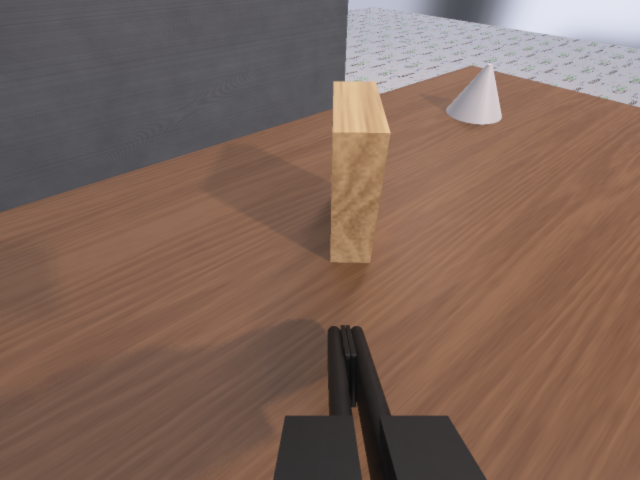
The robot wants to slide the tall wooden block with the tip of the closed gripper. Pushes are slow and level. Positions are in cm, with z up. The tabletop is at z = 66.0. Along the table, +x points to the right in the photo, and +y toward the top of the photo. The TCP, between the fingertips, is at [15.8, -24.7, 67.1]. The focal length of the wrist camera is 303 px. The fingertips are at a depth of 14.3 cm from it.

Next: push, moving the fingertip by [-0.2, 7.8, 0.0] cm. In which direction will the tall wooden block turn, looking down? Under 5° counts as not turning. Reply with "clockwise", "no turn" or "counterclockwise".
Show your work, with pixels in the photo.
The push goes from [345, 346] to [334, 233].
In the photo, it goes mostly up.
The center of mass is at [352, 174]. Projected to the push's height, it's at [349, 214].
The push's line passes left of the center of mass.
Pushing up, left of the center of mass, turns it clockwise.
Answer: clockwise
